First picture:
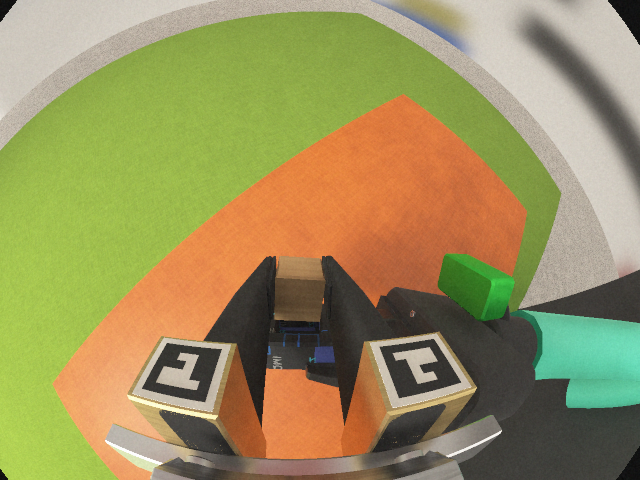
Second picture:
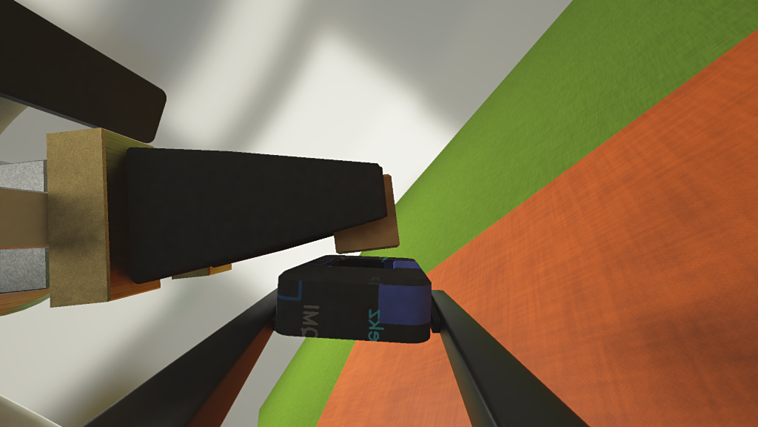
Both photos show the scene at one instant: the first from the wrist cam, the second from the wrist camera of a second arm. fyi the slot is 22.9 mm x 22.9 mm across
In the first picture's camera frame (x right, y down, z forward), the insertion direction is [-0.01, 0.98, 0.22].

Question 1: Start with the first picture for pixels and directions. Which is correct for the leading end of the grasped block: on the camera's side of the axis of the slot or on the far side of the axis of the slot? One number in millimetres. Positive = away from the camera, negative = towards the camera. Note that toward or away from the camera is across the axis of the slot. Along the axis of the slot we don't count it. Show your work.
The first picture: leading end at [297, 308], slot at [298, 320]
The second picture: leading end at [369, 246], slot at [363, 262]
Let g be the gap along the axis, d the offset away from the first picture's camera, and s the offset to the right in the first picture
s ≈ -0.8 mm
In the first picture it looks 6.4 mm out along the axis: 0.86 g + 0.51 d = 6.4
In the second picture it looks 2.3 mm across the axis (right is positive): 1.0 d - 0.07 s = 2.3
Solving: g = 6.1 mm, d = 2.2 mm
Answer: 2.2
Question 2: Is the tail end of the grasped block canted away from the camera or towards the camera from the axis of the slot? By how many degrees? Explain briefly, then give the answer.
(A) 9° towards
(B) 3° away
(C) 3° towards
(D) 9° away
If it were straight, the grasped block would be seen about 62° from end-on
It's seen about 53° from end-on
Its tail end leans 62 - 53 = 9° towards the camera, so its leading end points away from the camera
Answer: A
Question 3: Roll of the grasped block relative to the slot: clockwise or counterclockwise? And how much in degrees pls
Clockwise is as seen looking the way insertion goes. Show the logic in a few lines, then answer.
Across its leading end, its midline runs from [278, 307] to [316, 309]
Matched to the slot, that would run from [278, 307] to [316, 310]
So it's rolled about 2° counterclockwise
Answer: counterclockwise, 2°
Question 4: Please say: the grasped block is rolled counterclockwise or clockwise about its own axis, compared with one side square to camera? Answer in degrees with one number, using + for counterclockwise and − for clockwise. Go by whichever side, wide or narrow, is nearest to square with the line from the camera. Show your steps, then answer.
Across its leading end, its midline runs from [278, 307] to [316, 309]
Square to the camera, that would run from [278, 307] to [316, 310]
So it's rolled about 2° counterclockwise
Answer: 2
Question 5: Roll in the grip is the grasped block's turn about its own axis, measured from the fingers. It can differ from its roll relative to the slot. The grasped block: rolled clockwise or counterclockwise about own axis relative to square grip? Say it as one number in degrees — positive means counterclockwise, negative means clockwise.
0
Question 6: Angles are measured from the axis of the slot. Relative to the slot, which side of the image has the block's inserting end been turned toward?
Left
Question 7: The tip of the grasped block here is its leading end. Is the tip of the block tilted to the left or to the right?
The tip is tilted to the left.
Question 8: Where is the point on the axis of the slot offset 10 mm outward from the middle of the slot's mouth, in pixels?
[298, 304]
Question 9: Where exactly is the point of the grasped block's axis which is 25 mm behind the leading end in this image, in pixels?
[300, 267]
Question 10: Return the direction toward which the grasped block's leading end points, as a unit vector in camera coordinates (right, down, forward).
[-0.09, 0.93, 0.37]
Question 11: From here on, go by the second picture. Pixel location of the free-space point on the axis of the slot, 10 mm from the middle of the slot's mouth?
[364, 236]
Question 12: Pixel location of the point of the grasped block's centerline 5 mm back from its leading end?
[368, 233]
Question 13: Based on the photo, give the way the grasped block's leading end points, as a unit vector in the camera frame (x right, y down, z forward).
[0.12, 0.99, 0.01]
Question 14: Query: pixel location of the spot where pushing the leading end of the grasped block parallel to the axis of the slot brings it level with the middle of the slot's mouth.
[369, 262]
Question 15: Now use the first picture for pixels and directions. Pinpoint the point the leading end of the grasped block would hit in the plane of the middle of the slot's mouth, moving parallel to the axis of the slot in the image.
[297, 318]
